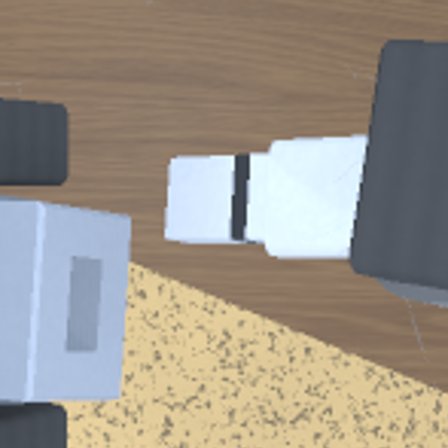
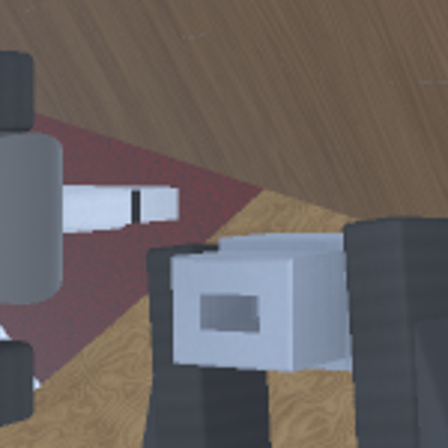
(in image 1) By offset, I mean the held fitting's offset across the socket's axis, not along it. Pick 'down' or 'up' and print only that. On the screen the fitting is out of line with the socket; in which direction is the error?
up

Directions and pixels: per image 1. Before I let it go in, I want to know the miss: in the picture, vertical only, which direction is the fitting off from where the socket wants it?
Up

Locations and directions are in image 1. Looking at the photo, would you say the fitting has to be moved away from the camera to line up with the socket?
No
